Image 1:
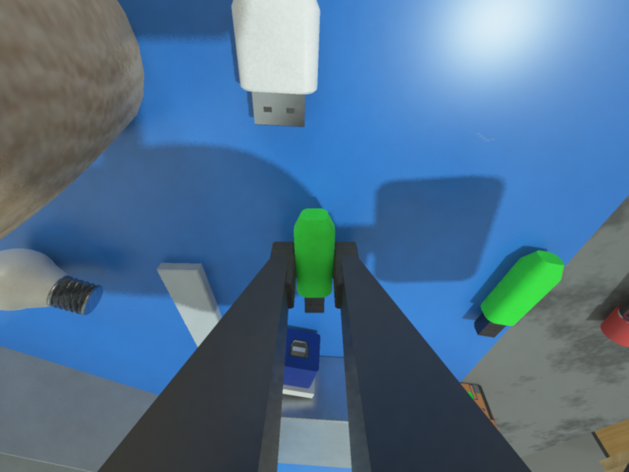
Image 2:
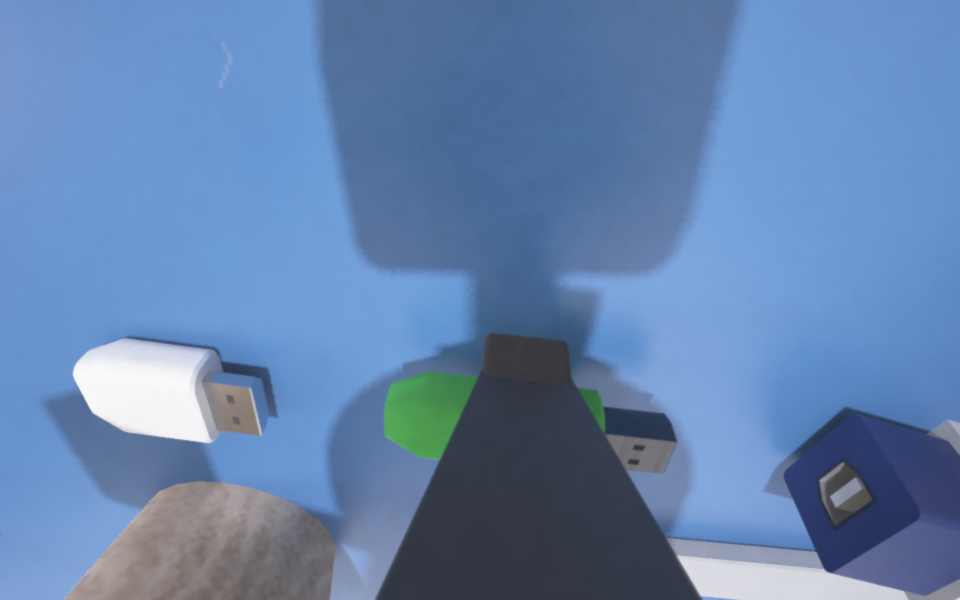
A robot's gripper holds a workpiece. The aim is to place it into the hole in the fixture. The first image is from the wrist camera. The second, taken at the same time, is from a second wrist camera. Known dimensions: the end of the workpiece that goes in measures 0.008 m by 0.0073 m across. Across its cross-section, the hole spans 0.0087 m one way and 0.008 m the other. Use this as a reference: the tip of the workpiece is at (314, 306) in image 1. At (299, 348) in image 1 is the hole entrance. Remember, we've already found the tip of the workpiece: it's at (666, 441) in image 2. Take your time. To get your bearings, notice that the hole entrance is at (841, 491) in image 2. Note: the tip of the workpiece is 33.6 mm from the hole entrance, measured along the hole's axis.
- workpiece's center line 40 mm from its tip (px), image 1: (314, 231)
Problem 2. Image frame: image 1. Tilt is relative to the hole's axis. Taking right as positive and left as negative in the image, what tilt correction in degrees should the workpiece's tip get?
-13°
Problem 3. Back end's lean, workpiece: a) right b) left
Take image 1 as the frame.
b
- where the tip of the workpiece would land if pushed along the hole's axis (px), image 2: (839, 487)
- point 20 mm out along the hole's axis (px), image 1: (307, 325)
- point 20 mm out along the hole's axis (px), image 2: (739, 464)
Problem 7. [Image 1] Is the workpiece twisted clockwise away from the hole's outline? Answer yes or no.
No
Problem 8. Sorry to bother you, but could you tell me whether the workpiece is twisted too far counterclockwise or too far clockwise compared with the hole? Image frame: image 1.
Counterclockwise
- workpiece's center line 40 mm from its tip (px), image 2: (430, 414)
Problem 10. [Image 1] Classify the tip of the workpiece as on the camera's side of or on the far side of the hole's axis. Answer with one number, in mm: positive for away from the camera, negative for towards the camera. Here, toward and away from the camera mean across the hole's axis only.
0.8
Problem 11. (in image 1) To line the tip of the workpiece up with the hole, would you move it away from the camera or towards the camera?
towards
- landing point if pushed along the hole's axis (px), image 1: (299, 347)
